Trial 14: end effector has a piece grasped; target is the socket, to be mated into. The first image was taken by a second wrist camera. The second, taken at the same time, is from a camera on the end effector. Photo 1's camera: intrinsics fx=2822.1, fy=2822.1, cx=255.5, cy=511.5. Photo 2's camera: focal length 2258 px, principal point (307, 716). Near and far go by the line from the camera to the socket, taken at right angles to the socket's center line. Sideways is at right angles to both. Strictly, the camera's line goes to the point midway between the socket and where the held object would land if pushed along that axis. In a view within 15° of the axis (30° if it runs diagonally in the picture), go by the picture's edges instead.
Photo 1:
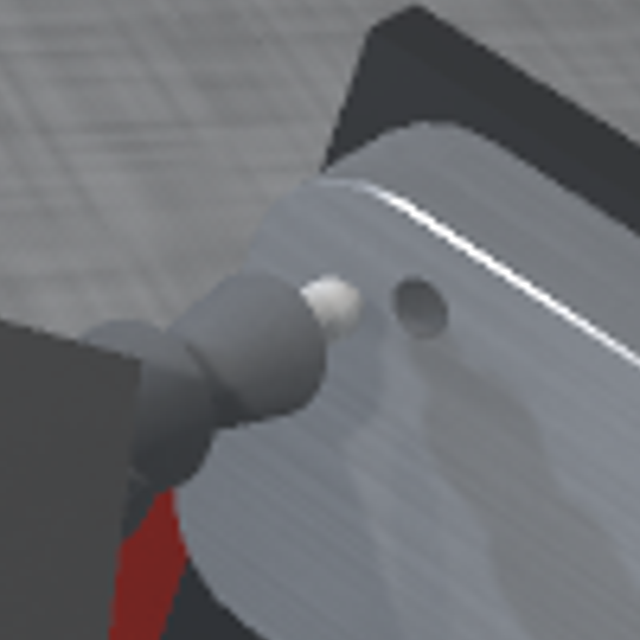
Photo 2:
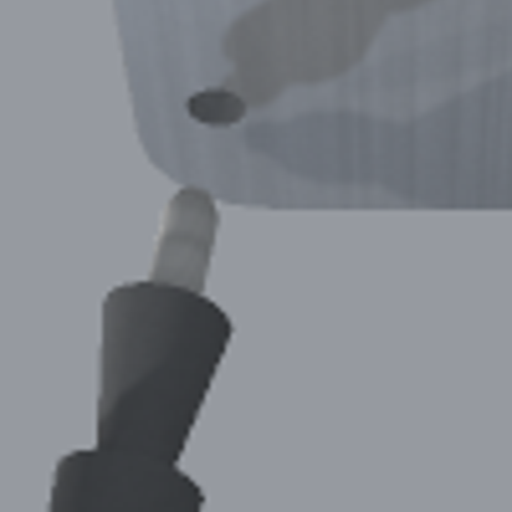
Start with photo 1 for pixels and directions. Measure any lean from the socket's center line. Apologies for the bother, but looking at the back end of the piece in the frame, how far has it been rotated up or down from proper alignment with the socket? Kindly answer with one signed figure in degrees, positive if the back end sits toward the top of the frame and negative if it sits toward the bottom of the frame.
+4°
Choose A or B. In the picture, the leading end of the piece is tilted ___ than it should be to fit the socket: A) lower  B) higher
A
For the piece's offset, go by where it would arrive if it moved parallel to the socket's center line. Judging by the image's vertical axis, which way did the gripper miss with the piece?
Up
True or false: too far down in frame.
False
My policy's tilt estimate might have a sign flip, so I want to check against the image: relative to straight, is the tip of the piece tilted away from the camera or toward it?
The tip is tilted away from the camera.
